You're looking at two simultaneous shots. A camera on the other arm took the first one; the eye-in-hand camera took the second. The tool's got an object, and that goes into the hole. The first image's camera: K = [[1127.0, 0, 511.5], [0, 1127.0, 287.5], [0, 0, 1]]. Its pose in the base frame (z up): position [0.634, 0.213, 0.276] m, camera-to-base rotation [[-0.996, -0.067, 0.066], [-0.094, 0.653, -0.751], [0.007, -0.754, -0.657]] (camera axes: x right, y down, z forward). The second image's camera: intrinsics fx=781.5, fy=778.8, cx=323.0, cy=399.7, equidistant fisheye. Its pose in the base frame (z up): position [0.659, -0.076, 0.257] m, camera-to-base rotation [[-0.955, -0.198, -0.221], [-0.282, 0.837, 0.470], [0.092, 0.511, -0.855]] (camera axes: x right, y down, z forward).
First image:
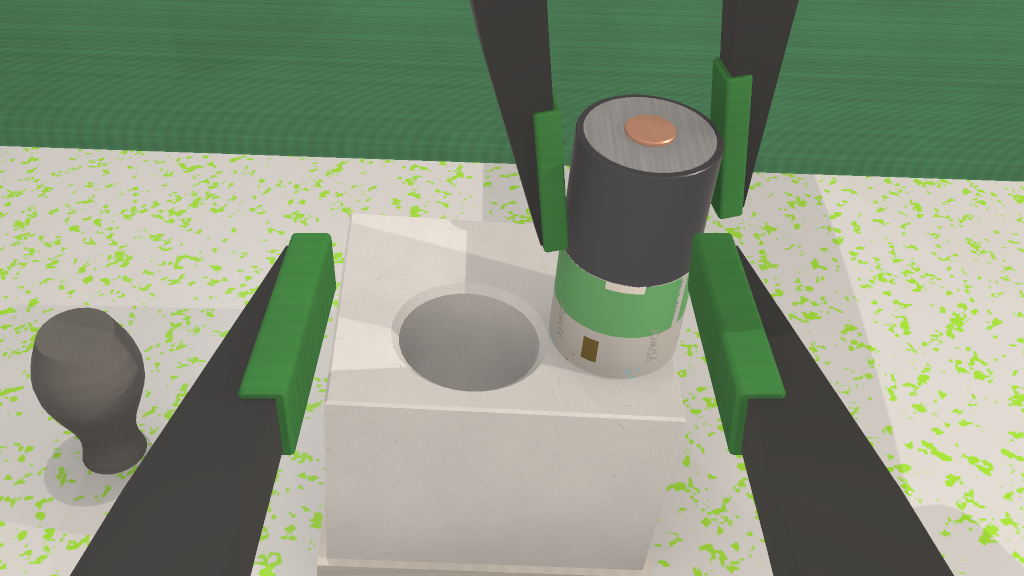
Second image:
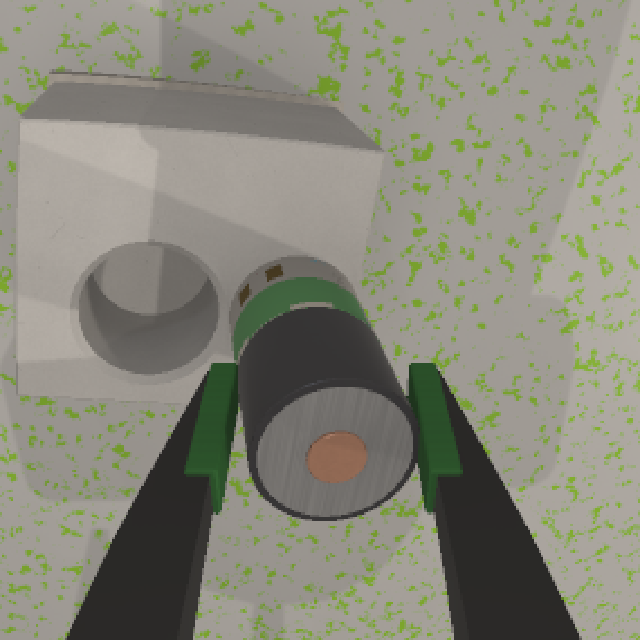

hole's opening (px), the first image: x=470, y=334
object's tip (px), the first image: x=612, y=333
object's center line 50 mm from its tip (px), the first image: x=642, y=173
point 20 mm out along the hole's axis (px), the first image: x=476, y=274
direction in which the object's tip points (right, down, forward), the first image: [-0.08, 0.75, 0.66]
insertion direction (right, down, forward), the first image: [-0.10, 0.75, 0.65]
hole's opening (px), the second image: x=148, y=316
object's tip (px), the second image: x=294, y=316
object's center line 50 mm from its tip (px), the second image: x=326, y=423
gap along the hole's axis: 0.5 mm
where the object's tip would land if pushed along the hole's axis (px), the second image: x=294, y=315
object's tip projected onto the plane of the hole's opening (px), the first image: x=612, y=334
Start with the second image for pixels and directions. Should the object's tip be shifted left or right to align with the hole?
left
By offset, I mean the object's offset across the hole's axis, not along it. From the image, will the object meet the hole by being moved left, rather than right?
Yes
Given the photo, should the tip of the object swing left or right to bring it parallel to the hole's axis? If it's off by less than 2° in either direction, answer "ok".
ok
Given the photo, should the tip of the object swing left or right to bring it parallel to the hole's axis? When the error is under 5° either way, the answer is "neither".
neither
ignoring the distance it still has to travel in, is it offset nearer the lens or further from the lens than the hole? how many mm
further from the lens, 6.2 mm
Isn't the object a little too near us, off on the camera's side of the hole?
No
